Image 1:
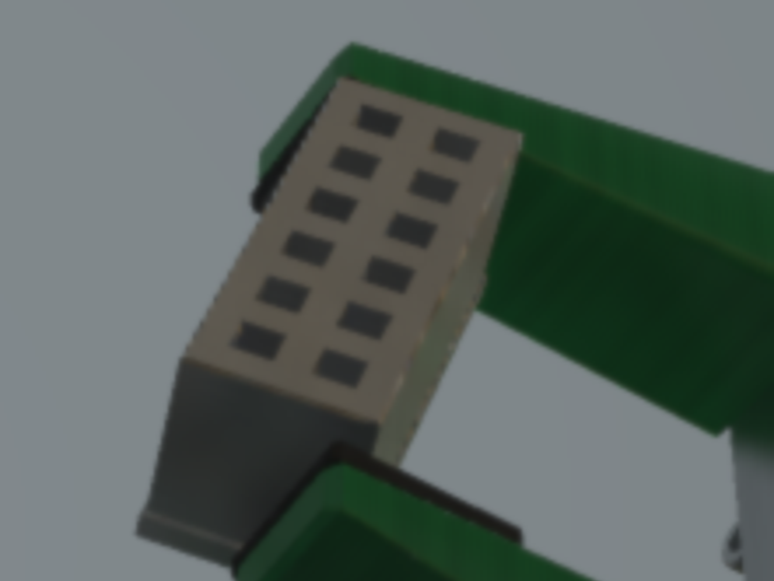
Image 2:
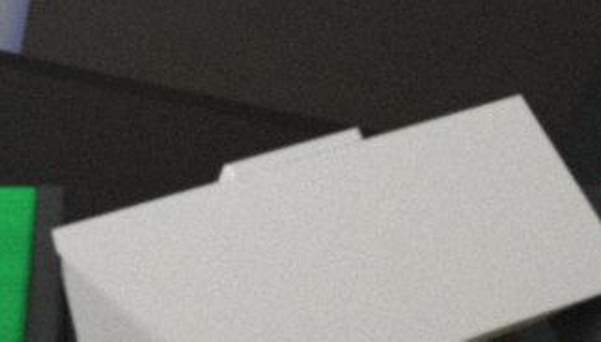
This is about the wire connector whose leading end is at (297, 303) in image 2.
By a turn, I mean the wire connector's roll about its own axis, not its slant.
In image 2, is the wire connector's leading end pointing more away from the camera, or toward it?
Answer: Away
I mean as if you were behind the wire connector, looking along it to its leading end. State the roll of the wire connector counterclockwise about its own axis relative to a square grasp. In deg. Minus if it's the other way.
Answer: 15.9
